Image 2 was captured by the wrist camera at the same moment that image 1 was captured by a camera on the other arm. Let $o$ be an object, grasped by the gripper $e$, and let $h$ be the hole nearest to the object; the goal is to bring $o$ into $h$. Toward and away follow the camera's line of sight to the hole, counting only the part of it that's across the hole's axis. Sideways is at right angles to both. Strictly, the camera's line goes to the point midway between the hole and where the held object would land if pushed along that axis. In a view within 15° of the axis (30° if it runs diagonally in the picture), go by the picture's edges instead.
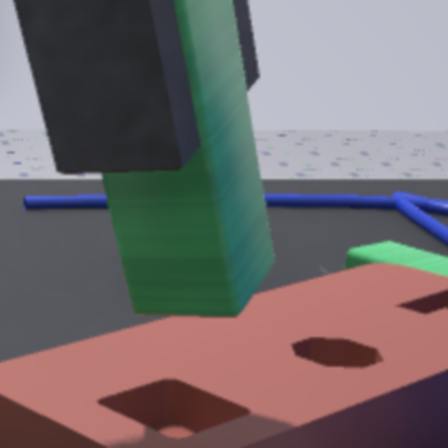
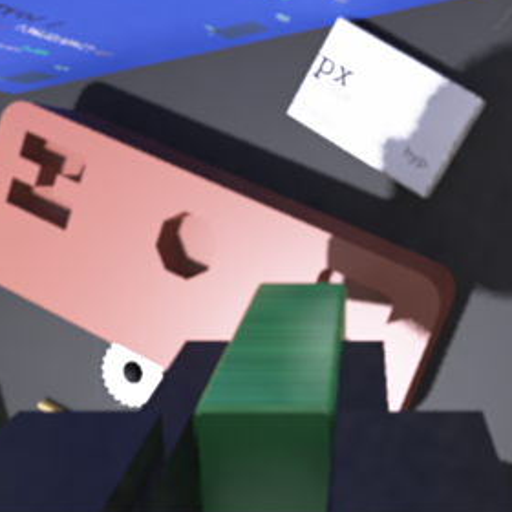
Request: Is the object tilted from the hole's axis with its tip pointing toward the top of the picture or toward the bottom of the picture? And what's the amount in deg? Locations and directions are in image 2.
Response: 16° up
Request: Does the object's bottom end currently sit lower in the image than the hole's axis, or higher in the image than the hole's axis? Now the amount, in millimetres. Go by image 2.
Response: 3.9 mm higher
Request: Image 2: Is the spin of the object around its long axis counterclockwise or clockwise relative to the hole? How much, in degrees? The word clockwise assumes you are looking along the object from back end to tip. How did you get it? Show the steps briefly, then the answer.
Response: Across its tip, its midline runs from [261, 323] to [343, 323]
Matched to the hole, that would run from [263, 310] to [340, 336]
So it's rolled about 20° counterclockwise
So: 20° counterclockwise
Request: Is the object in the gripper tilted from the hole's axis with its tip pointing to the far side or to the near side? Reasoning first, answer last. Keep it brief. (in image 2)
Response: Tip at [302, 323]
50 mm back along its center line: [272, 442]
If it were straight, that would be at [183, 384]
The difference has a component of 41.8 px to the near side
At about 5.79 px/mm, that's 41.8 / 5.79 = 7.2 mm
Its back end leans asin(7.2 / 50) = 8° that way, so its tip points to the far side
So: Far side
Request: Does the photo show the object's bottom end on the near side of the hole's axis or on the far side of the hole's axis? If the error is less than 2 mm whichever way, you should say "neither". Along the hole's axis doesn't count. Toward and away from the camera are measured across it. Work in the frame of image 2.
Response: neither
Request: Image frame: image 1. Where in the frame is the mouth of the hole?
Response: [173, 406]
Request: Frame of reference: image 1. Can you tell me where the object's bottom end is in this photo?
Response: [204, 289]
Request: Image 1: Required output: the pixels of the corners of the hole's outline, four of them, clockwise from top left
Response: [91, 401], [170, 376], [256, 411], [176, 440]
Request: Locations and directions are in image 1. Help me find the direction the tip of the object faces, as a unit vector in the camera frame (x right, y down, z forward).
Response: [0.26, 0.83, 0.48]
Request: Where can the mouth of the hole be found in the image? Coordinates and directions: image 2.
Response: [343, 319]
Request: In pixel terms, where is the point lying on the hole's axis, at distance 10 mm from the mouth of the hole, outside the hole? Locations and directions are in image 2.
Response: [330, 326]
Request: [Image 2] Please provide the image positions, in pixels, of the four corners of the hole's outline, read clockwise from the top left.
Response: [321, 265], [395, 298], [365, 373], [294, 338]
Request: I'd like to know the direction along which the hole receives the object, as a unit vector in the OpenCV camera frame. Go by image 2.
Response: [0.27, -0.06, 0.96]
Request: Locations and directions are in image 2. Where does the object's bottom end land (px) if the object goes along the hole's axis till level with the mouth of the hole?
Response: [333, 307]
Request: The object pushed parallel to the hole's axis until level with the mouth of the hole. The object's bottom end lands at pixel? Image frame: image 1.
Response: [194, 404]
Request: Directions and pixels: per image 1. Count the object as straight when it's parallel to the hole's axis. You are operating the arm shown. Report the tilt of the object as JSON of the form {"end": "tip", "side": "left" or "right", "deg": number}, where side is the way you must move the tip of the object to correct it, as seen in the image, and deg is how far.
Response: {"end": "tip", "side": "left", "deg": 14}
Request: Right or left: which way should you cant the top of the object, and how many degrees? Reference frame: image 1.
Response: Right, 14 degrees
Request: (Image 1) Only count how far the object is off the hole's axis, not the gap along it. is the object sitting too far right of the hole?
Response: yes
